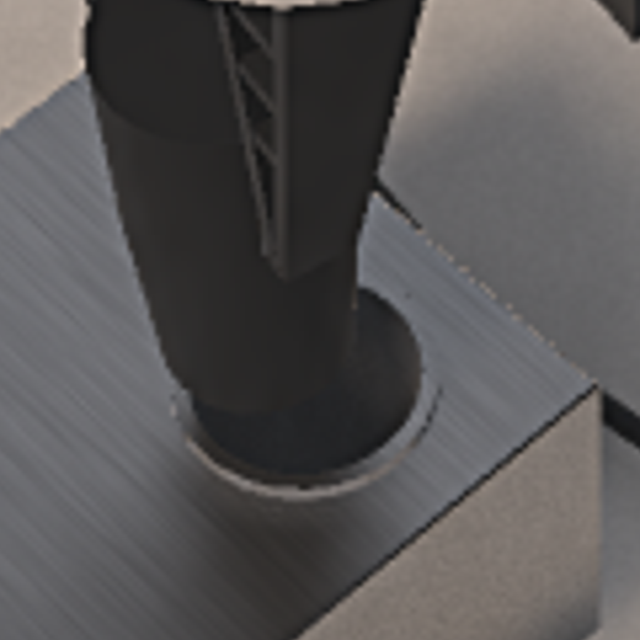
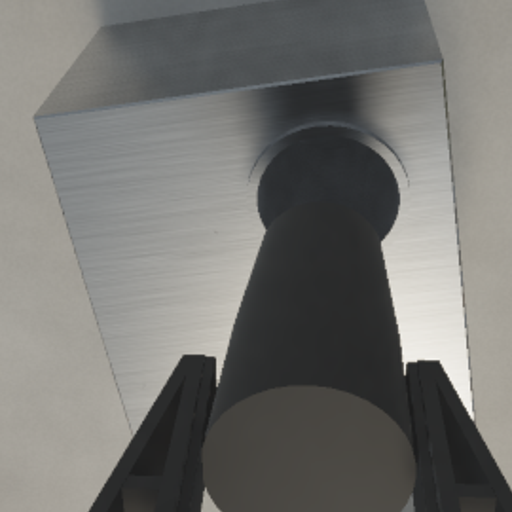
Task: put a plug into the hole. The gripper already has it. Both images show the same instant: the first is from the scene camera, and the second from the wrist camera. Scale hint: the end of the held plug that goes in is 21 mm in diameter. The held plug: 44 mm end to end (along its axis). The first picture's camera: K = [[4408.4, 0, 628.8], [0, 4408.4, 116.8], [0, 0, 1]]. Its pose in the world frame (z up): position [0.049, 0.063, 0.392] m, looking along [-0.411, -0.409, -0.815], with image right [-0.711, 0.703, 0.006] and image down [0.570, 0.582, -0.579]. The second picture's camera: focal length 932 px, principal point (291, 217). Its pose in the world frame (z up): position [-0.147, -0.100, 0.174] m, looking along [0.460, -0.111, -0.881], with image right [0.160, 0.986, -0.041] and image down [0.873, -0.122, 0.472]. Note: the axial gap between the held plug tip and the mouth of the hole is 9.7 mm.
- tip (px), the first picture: (257, 330)
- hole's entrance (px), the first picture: (305, 373)
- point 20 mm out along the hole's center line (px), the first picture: (292, 252)
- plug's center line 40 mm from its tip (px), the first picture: (221, 63)
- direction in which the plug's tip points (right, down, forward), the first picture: [0.01, 0.59, 0.81]
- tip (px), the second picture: (321, 256)
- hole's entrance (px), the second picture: (328, 201)
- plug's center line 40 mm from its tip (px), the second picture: (309, 446)
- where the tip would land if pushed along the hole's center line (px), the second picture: (322, 224)
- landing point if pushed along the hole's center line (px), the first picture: (263, 387)
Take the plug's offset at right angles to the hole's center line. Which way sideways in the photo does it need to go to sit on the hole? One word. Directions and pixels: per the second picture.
right
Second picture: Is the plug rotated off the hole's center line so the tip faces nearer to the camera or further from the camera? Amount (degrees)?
0°
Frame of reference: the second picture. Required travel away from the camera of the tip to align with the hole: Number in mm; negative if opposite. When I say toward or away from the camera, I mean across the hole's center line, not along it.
-3.9
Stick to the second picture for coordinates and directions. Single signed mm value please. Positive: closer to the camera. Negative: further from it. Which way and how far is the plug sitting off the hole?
-3.9
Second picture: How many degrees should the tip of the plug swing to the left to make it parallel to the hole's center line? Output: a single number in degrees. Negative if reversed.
1
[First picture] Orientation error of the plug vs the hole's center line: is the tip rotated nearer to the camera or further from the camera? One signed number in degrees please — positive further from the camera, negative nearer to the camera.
-1
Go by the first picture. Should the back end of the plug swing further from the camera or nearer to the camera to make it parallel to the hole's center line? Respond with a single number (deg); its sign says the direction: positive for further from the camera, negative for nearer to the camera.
-1
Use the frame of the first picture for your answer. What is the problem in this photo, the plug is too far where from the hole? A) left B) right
A
